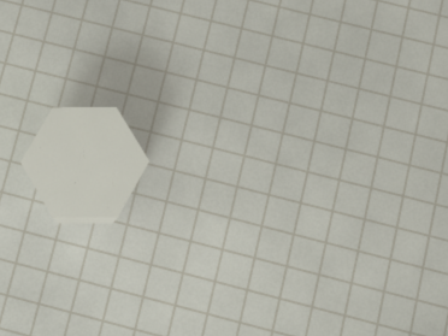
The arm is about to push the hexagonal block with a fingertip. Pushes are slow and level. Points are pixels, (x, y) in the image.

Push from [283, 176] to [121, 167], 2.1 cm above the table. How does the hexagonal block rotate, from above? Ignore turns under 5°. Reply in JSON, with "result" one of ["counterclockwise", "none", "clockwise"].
{"result": "none"}
